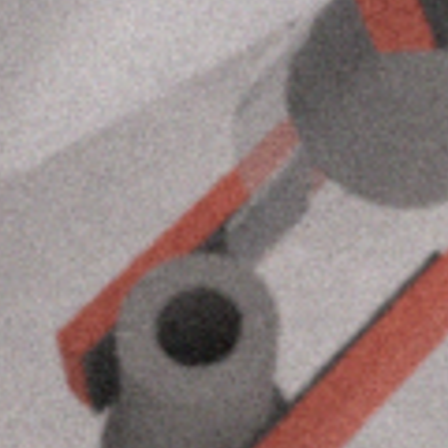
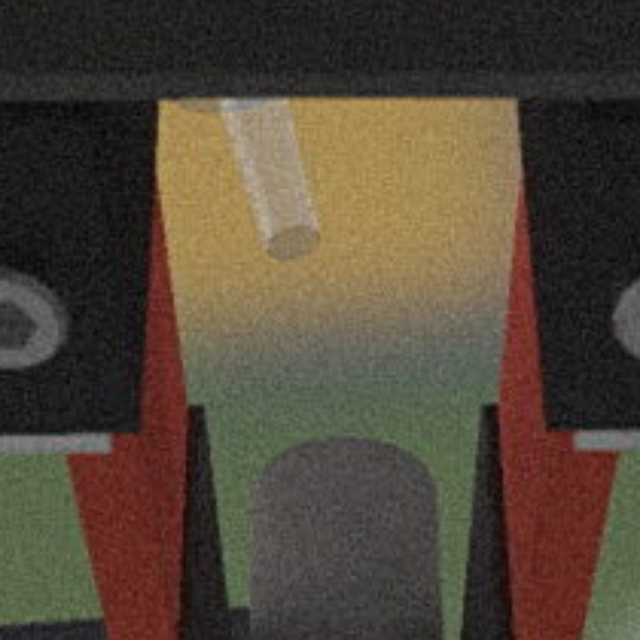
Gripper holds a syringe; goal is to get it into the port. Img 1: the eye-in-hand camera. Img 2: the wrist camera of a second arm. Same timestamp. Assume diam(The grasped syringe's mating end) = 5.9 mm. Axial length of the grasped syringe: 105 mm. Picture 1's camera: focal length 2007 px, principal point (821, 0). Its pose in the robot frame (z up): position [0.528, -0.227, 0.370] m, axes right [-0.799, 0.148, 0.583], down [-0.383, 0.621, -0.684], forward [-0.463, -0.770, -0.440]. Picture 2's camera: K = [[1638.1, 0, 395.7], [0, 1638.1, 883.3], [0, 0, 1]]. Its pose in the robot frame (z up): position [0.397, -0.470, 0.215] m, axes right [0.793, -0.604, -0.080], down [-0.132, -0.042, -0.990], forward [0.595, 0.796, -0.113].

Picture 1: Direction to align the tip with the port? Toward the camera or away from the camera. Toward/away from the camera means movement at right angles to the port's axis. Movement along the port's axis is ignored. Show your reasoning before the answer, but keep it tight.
Picture 1: tip at (252, 240), port at (199, 326)
Picture 2: tip at (293, 243), port at (344, 499)
Let g be the gap along the axis, d the offset away from picture 1's camera, and s the offset to the right in picture 1
s ≈ 4.3 mm
In picture 1 it looks 6.9 mm out along the axis: 0.32 g + 0.95 d - 0.03 s = 6.9
In picture 2 it looks 21.3 mm out along the axis: 0.77 g + 0.46 d + 0.43 s = 21.3
Solving: g = 26.1 mm, d = -1.4 mm
Answer: Away
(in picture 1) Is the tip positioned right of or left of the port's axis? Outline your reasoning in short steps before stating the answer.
Tip at (252, 240), port at (199, 326)
Gap along the axis ≈ 25.9 mm
Pushed straight in, it lands at (246, 339)
Its miss has a component of 47.9 px right
Scale that way ≈ 11.02 px/mm
Offset = 47.9 / 11.02 = 4.3 mm
Answer: Right
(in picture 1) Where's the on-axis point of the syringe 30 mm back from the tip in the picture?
(394, 103)
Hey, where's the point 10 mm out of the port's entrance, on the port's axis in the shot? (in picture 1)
(199, 290)
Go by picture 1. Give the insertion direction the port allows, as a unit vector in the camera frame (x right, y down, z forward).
[-0.26, 0.46, 0.85]
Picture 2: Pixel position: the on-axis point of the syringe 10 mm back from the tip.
(265, 145)
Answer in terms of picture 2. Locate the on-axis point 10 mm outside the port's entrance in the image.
(343, 402)
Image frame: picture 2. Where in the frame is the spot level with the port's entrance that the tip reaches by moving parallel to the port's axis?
(292, 482)
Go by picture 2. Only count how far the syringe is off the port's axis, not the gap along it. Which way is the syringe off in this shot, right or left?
It's off to the left.
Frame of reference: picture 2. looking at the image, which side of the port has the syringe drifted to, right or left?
left
